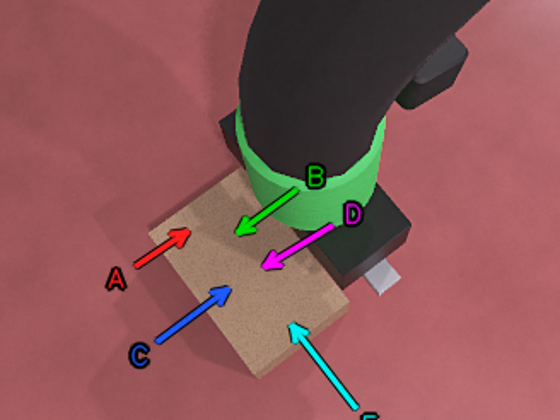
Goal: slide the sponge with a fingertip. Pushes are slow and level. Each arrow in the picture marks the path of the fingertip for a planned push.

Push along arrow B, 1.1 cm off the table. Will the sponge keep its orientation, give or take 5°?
No
